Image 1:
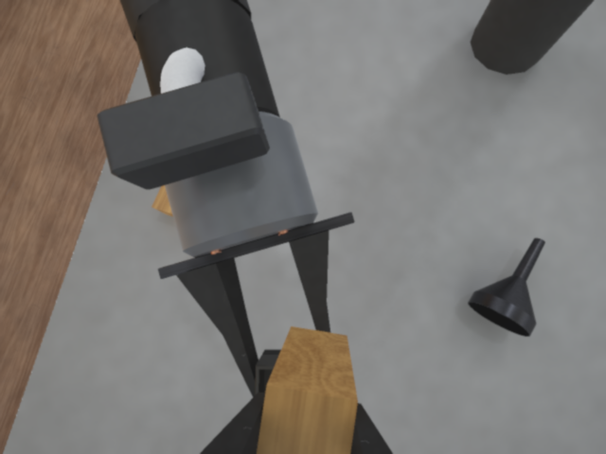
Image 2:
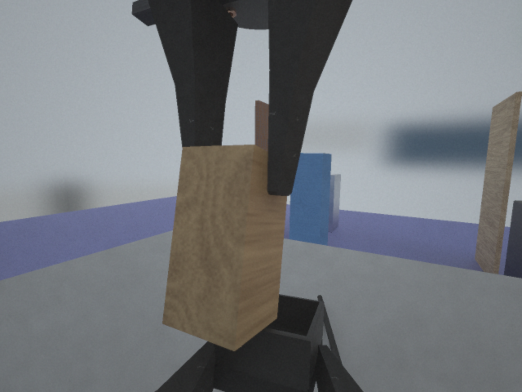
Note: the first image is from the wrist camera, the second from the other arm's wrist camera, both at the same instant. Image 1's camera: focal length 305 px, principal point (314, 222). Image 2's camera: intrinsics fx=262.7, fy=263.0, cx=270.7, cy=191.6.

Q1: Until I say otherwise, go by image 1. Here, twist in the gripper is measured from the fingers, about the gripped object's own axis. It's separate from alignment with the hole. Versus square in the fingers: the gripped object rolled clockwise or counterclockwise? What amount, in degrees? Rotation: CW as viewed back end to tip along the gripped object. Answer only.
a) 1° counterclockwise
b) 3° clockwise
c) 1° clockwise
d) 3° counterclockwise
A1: b

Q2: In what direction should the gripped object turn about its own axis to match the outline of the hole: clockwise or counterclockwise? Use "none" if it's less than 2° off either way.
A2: Counterclockwise

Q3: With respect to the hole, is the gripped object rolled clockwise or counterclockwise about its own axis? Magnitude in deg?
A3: 8° clockwise

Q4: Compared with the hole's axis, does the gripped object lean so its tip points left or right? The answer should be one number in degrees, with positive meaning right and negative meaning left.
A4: 1

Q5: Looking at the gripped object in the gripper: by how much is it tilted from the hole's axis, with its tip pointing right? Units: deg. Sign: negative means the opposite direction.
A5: 1

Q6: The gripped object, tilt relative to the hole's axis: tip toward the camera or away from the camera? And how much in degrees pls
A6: 4° toward

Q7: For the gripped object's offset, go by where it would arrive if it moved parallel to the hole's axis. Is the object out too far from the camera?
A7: No
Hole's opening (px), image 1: (290, 403)
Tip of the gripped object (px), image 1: (314, 359)
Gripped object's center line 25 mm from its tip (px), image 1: (311, 386)
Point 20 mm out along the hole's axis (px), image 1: (285, 428)
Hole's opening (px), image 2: (275, 309)
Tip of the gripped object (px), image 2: (223, 320)
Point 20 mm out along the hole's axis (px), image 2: (277, 257)
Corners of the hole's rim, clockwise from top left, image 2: (221, 318), (253, 290), (319, 302), (306, 336)
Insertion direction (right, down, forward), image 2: [-0.05, 1.00, -0.02]
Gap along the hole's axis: 2.3 mm
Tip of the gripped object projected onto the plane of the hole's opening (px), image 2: (223, 327)
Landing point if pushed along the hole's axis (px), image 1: (314, 357)

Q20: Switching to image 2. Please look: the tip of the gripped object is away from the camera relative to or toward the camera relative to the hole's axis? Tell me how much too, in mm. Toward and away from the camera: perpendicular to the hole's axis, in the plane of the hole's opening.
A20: 15.4 mm toward

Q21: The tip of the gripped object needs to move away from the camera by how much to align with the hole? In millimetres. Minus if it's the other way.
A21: 15.4
